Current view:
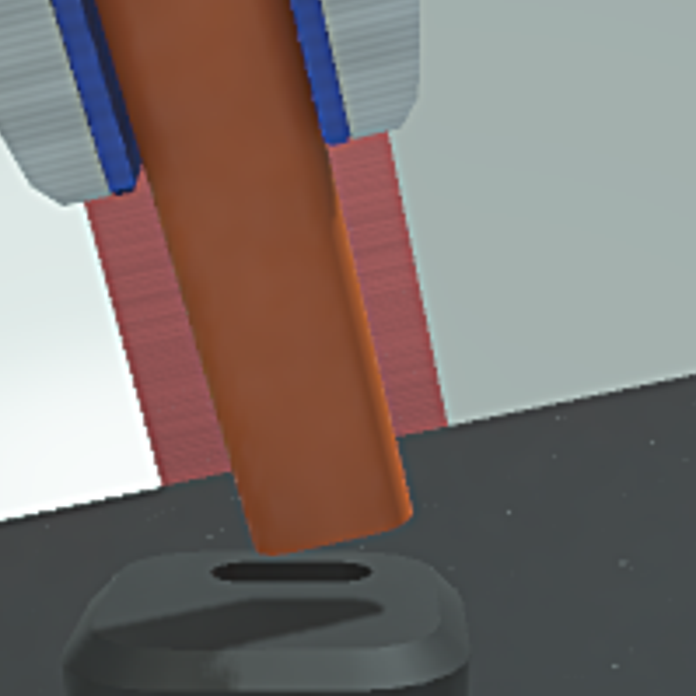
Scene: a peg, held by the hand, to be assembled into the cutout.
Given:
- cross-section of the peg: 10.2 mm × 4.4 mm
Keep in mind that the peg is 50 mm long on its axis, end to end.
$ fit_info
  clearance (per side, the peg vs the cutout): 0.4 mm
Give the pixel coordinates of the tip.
(333, 528)

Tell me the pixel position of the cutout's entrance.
(291, 571)

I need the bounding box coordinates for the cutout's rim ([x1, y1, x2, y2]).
[210, 561, 371, 582]

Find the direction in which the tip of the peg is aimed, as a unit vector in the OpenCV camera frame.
[0.20, 0.83, 0.52]

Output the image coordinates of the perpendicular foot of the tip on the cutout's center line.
(290, 502)

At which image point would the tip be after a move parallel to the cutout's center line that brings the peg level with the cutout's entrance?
(334, 602)

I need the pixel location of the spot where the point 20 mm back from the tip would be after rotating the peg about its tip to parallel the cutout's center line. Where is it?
(328, 192)

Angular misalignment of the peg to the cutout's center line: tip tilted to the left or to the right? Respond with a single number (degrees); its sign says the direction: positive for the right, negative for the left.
13

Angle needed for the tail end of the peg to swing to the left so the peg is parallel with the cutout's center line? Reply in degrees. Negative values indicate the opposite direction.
-13

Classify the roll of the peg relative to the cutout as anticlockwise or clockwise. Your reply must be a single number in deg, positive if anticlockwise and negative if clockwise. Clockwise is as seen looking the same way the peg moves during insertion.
2

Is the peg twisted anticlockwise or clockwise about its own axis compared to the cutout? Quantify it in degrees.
Anticlockwise, 2 degrees

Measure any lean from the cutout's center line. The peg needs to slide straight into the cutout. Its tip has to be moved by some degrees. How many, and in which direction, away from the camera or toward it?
10 degrees, toward the camera.

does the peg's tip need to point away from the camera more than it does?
no

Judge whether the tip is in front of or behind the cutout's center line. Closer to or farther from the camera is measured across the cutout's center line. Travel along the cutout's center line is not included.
In front
